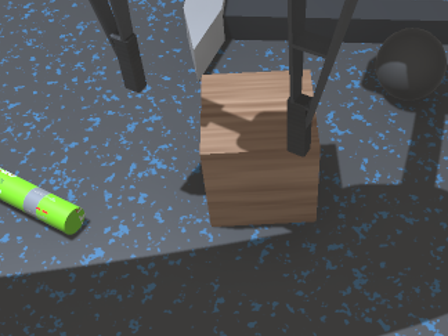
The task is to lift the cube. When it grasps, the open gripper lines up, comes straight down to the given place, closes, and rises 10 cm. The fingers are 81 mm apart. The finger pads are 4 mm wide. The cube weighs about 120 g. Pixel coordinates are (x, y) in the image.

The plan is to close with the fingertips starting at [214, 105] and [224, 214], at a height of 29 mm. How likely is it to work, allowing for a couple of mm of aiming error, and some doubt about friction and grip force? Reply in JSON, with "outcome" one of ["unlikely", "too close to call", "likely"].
{"outcome": "likely"}
